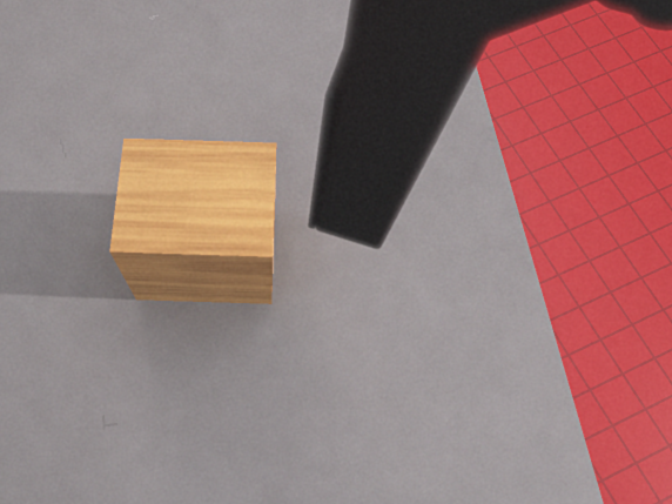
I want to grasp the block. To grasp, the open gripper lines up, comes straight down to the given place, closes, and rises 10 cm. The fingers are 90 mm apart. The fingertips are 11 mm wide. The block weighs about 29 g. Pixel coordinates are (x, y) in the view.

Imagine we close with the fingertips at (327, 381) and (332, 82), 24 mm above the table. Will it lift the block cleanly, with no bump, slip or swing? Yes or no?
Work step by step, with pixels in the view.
Way in: clear.
Between the pads: nothing. They close 10 mm to the side of it.
Answer: No
